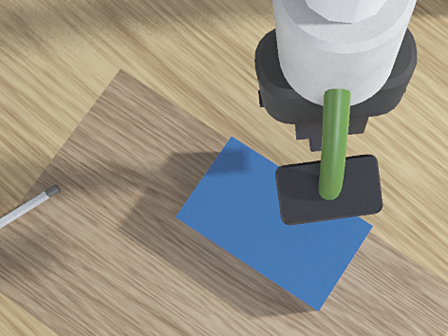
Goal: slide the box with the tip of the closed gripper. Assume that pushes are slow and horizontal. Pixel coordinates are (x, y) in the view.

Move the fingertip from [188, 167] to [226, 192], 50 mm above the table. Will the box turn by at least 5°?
No
